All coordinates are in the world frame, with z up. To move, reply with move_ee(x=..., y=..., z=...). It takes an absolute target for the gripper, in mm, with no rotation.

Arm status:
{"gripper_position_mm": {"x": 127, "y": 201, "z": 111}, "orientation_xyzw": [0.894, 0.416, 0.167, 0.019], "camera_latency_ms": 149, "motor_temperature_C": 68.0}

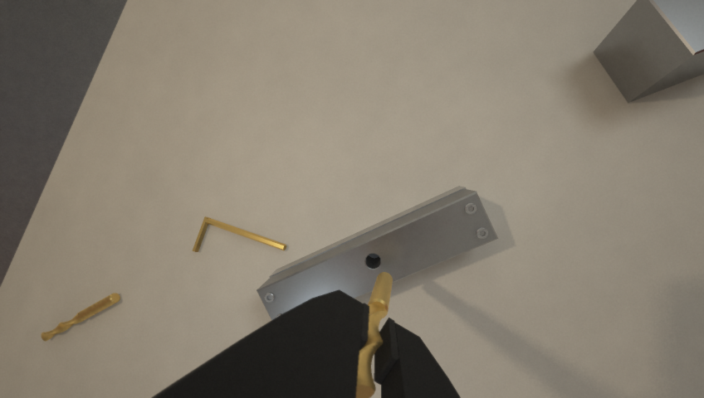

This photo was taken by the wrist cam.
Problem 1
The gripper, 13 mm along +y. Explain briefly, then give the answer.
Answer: Now at {"x": 127, "y": 201, "z": 111}
Move by {"x": 0, "y": 13, "z": 0}
x: 127 + 0 = 127
y: 201 + 13 = 214
z: 111 + 0 = 111
=> move_ee(x=127, y=214, z=111)
